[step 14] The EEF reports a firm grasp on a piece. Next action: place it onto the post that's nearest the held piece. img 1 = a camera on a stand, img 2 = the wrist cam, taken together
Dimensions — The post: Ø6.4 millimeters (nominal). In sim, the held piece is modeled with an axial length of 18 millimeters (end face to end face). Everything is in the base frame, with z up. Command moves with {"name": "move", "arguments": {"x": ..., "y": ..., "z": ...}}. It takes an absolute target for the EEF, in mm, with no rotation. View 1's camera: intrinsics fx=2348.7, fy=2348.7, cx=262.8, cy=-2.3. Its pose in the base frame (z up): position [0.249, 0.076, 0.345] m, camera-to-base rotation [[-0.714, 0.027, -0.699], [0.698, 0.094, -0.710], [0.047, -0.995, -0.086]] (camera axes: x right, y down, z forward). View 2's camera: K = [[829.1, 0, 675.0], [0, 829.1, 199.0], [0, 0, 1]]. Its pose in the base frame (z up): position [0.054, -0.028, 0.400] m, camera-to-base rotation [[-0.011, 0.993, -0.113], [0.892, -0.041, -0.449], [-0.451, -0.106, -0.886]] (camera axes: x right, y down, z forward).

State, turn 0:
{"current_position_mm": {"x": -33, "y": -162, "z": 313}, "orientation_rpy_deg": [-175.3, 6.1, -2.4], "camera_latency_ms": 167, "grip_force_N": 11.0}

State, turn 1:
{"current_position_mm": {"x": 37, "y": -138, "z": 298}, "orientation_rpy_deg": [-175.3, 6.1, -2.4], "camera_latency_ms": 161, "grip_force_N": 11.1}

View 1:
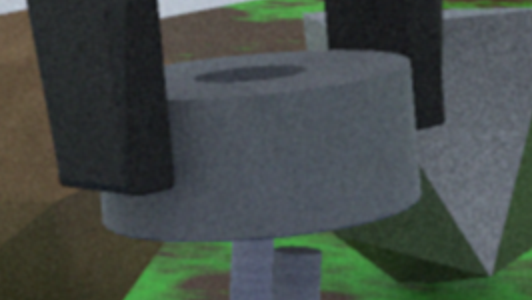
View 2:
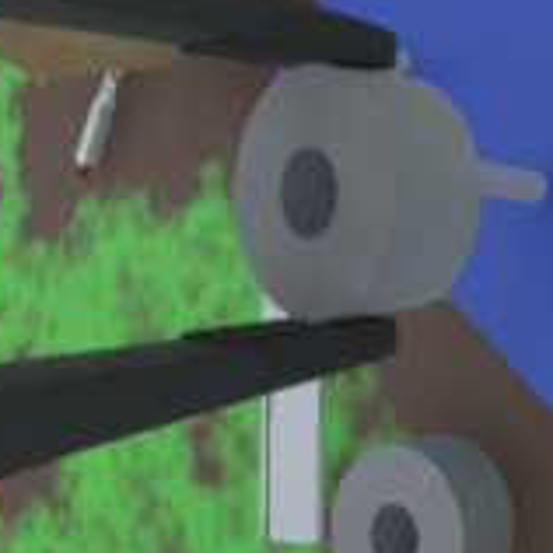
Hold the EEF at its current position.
{"name": "move", "arguments": {"x": 37, "y": -138, "z": 298}}
